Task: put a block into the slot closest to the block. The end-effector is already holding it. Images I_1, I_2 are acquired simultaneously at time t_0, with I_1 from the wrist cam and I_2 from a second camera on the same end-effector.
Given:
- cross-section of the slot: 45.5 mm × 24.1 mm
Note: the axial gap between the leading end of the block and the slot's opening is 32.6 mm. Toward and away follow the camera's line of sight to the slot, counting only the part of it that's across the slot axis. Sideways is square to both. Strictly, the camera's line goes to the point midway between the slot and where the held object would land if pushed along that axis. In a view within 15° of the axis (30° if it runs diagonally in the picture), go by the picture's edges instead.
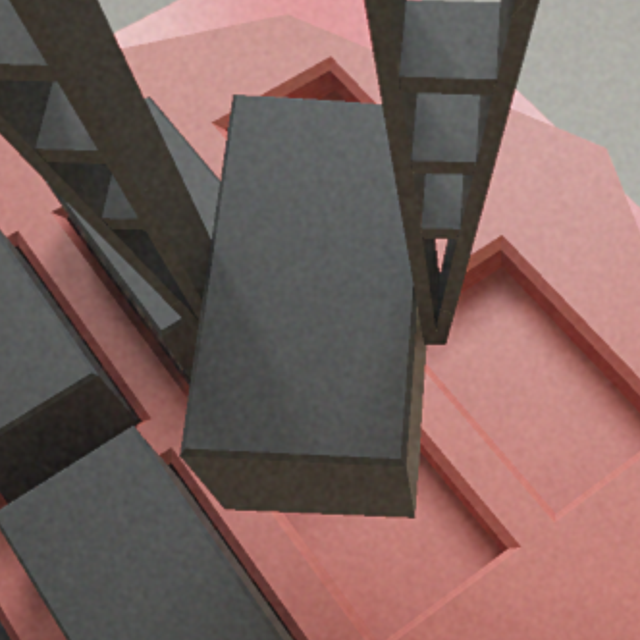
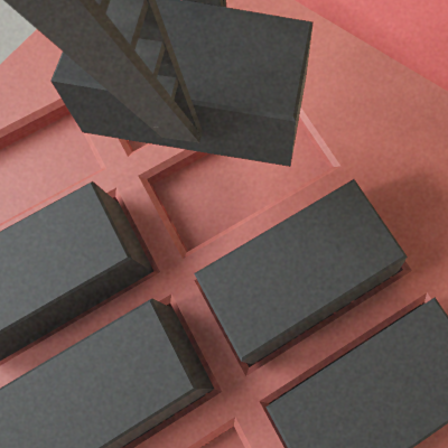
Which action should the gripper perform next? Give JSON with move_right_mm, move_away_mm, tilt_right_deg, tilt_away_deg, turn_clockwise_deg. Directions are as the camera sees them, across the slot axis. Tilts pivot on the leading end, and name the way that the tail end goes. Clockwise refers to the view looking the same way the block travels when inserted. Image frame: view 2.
{"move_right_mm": 2.6, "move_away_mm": -4.5, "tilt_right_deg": -7, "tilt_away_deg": -1, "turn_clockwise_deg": -40}
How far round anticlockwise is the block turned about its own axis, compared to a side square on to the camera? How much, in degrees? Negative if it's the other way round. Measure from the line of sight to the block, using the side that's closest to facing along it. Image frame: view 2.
-22.1
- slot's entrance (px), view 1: (359, 484)
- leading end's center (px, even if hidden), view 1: (337, 350)
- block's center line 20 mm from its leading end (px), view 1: (314, 269)
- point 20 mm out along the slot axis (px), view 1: (334, 426)
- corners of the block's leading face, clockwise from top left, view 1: (270, 201), (431, 211), (410, 514), (231, 506)
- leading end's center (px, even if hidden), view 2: (199, 105)
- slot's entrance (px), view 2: (239, 171)
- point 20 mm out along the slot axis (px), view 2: (227, 141)
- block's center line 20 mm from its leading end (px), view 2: (188, 49)
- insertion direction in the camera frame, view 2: [0.02, 0.34, 0.94]
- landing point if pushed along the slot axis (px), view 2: (224, 160)
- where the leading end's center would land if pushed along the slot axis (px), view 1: (377, 458)
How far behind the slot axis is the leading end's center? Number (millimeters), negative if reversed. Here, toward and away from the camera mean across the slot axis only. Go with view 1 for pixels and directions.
3
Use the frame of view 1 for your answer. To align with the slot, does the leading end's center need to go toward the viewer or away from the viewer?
toward
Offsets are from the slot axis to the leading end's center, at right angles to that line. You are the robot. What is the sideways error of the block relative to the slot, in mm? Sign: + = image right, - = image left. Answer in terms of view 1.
+4 mm
